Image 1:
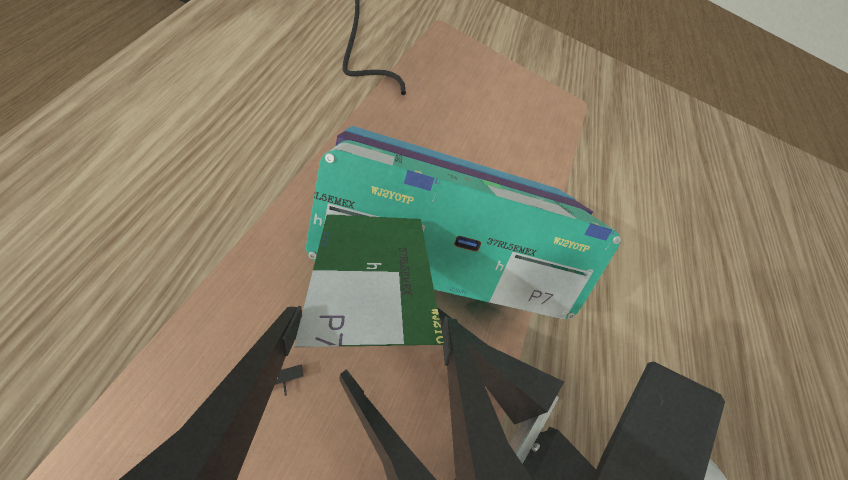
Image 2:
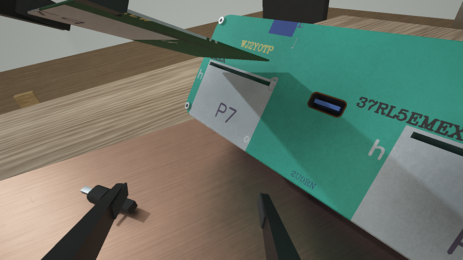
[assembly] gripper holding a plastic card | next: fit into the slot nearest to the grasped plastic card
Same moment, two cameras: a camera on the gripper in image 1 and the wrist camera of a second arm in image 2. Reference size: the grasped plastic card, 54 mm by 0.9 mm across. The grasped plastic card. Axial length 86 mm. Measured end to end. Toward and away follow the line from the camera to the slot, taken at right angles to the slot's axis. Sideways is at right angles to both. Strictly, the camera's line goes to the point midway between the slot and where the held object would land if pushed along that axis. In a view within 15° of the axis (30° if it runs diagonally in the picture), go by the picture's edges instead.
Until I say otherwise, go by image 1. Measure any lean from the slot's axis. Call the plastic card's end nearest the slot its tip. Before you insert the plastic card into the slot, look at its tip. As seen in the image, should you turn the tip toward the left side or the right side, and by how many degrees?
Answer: The right side, 8 degrees
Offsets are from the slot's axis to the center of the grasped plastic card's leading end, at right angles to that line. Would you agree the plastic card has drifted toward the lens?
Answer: Yes
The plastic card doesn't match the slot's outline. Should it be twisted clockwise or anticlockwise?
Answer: clockwise
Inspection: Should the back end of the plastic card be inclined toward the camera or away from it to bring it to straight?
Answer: The back end should be inclined 11° toward the camera.
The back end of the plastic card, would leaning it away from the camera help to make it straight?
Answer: No
